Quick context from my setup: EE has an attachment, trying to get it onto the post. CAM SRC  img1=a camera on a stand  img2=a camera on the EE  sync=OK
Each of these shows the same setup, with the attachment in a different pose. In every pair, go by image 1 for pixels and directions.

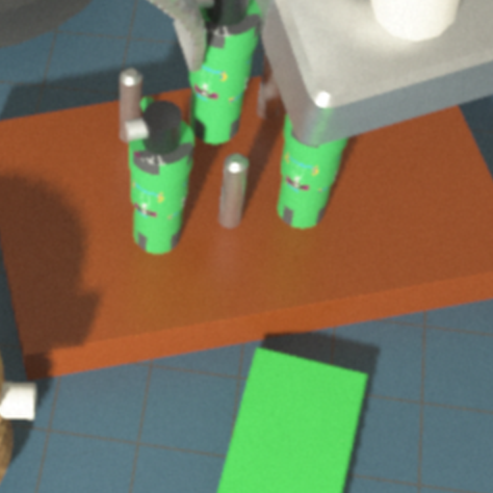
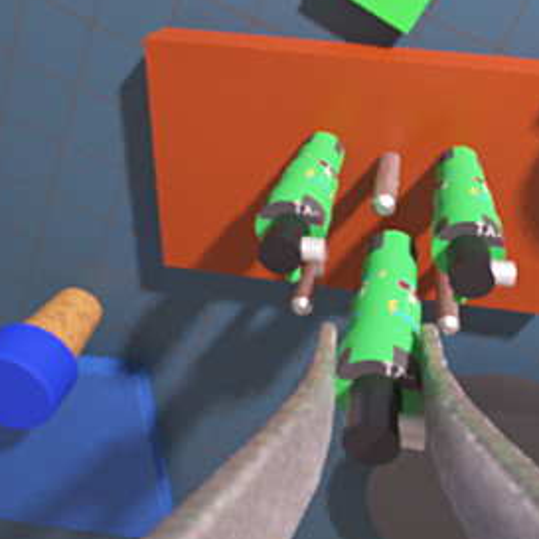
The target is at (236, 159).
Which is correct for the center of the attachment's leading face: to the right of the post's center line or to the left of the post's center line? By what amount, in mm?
left, 7.8 mm
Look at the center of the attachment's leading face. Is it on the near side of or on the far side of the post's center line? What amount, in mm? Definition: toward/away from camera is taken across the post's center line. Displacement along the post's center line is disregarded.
far side, 10.2 mm
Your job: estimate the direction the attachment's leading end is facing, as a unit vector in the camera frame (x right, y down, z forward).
[0.07, 0.55, 0.83]
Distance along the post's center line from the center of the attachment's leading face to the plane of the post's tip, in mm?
3.0 mm

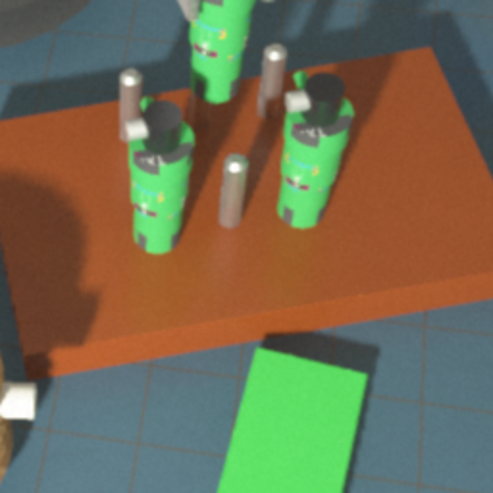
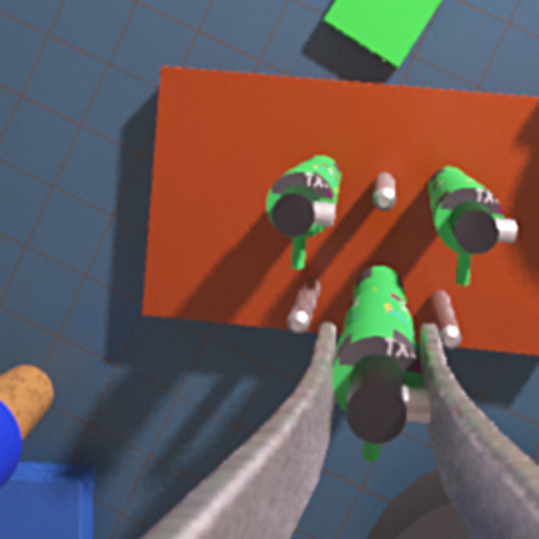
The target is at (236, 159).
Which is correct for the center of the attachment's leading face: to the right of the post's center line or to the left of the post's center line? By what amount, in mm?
left, 9.0 mm
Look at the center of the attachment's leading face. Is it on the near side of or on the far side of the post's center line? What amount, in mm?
far side, 24.2 mm
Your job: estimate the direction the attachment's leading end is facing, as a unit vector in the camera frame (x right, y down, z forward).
[0.07, 0.55, 0.83]
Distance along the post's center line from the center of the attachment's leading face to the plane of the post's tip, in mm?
5.3 mm

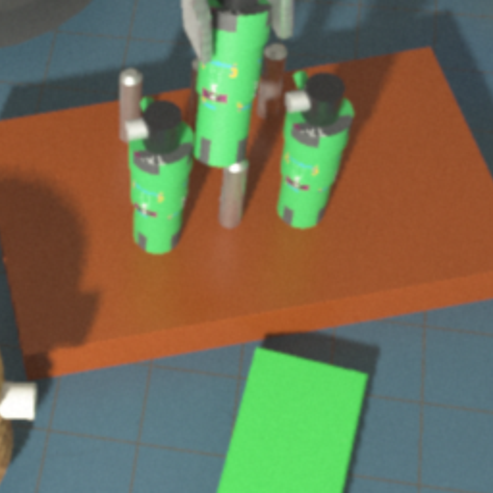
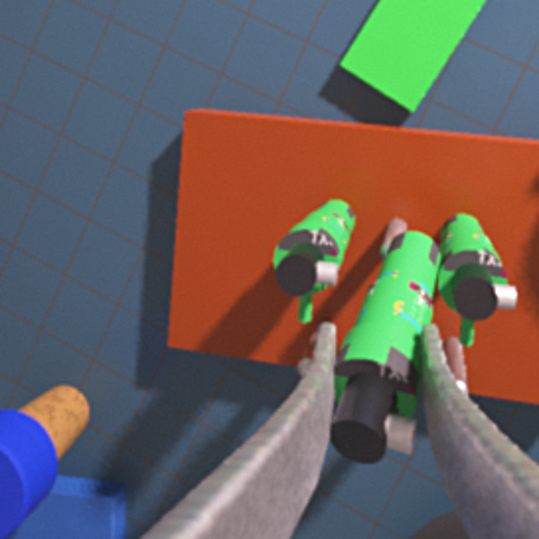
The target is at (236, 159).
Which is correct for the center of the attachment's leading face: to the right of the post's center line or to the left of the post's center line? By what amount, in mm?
left, 5.2 mm
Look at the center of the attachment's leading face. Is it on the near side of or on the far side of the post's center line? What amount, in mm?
near side, 6.8 mm
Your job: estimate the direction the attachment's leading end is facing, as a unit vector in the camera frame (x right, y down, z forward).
[-0.01, 0.81, 0.59]
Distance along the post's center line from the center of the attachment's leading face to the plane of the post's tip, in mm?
10.0 mm

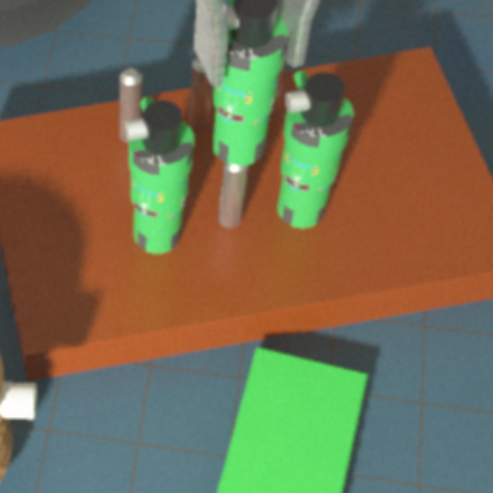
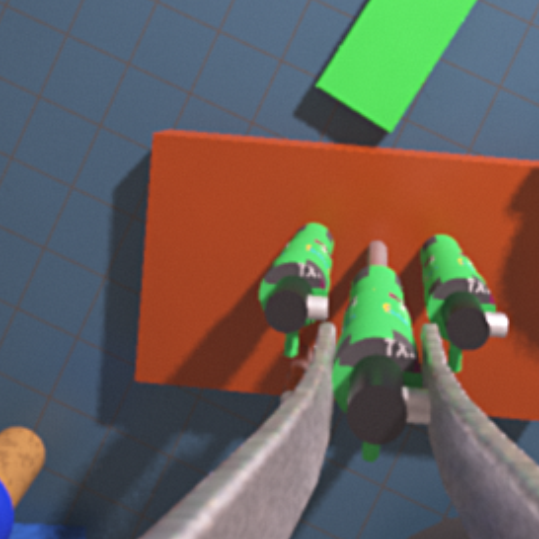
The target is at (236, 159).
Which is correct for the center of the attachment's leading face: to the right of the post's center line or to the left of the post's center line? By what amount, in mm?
right, 0.1 mm
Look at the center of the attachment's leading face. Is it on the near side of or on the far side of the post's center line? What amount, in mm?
far side, 0.1 mm
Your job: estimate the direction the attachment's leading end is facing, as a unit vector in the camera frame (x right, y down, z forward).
[0.08, 0.55, 0.83]
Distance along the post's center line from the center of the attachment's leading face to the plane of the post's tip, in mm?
5.9 mm

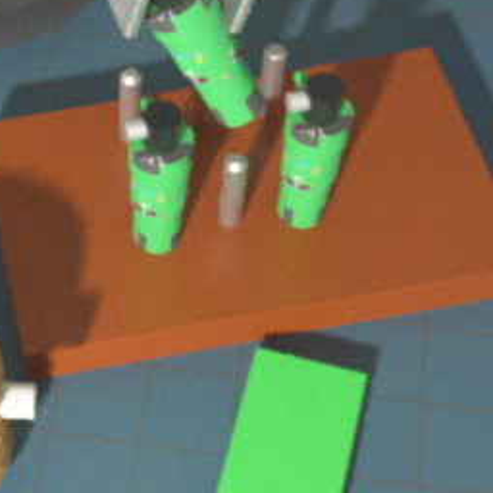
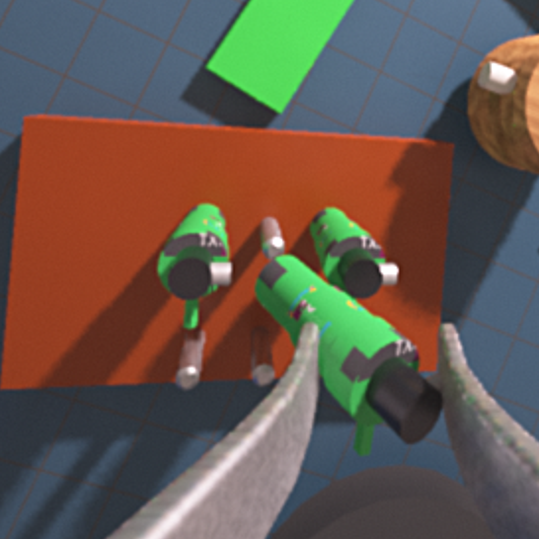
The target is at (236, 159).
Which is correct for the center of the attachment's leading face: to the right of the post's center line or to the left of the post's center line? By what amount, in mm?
left, 0.8 mm
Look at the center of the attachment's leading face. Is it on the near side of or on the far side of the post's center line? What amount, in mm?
far side, 1.9 mm
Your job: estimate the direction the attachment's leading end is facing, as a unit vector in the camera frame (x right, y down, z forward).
[0.50, 0.53, 0.68]
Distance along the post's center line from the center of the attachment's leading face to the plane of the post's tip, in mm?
21.8 mm
